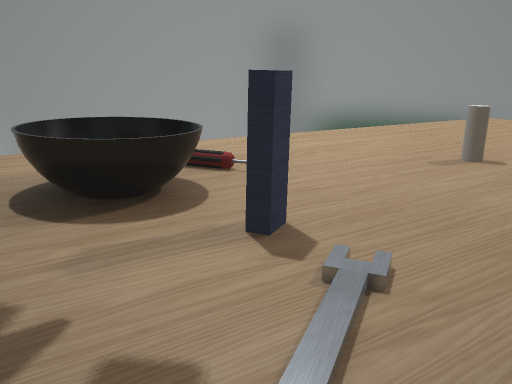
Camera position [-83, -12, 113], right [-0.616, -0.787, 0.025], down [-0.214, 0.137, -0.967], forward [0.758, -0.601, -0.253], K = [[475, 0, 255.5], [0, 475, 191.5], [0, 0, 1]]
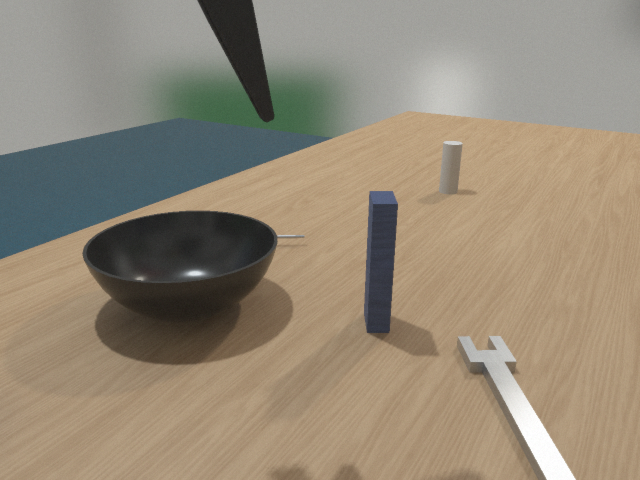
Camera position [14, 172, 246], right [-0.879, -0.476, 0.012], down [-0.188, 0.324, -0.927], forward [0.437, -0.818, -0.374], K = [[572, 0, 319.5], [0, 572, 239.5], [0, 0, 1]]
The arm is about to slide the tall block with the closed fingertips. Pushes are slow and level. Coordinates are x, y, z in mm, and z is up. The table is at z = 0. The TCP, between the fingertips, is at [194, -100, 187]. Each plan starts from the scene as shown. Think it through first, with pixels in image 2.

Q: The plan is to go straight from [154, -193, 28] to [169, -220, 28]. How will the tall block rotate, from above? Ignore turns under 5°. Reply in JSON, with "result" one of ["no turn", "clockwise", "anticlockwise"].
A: Center of mass: [379, 262]
Path: [382, 314] to [378, 296]
The line of the push goes through the center of mass.
That leaves almost no lever to turn it.
Answer: {"result": "no turn"}

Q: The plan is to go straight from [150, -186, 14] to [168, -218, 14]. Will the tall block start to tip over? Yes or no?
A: Center of mass: [379, 262]
Path: [382, 335] to [378, 311]
The push is 14 mm up, and the edge of the base is 17 mm past the center of mass.
Tipping takes table friction over about 1.2, and most tables have less.
Answer: No

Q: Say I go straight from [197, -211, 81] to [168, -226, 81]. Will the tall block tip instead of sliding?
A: Center of mass: [379, 262]
Path: [345, 233] to [385, 234]
The push is 81 mm up, and the edge of the base is 9 mm past the center of mass.
Tipping takes table friction over about 0.1, and most tables have more.
Answer: Yes.

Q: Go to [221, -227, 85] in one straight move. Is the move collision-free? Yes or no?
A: Path of the gripper's tip: [268, 120] to [328, 217]
Height above the table: 187 mm to 85 mm
Nothing is in the way.
Answer: Yes
